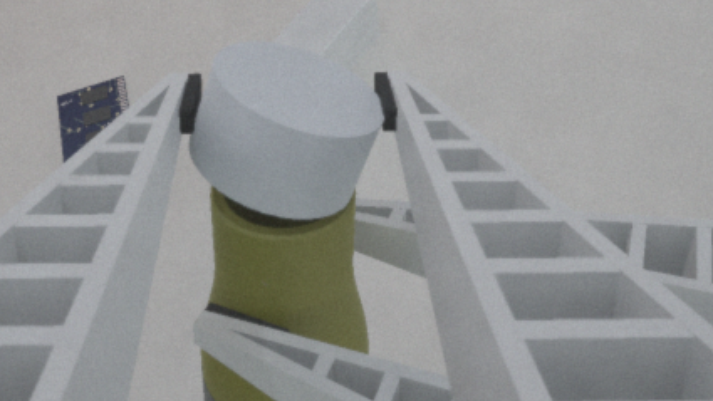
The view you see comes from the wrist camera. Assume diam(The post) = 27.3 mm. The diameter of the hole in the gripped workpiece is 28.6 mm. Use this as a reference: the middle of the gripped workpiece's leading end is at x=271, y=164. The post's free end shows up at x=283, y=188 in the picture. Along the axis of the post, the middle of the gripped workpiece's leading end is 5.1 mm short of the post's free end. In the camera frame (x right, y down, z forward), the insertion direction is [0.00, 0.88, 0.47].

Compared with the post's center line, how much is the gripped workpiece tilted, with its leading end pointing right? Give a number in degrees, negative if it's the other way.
-18

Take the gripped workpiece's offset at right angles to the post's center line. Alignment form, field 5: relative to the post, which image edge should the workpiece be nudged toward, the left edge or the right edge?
Right edge

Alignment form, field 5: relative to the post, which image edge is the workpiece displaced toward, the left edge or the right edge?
Left edge

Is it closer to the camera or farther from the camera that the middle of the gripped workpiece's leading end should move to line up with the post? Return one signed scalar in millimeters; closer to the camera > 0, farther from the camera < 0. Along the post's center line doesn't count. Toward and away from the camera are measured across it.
0.7

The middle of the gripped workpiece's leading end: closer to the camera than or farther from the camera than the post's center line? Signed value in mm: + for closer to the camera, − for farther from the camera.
-0.7

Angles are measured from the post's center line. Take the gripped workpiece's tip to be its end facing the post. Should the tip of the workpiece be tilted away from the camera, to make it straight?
Yes

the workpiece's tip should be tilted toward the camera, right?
no
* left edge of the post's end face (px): x=213, y=189
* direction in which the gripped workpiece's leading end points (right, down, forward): [-0.31, 0.87, 0.39]
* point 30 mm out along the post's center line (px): x=281, y=47
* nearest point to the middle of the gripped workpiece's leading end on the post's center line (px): x=282, y=166
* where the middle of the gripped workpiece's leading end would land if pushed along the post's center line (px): x=271, y=185
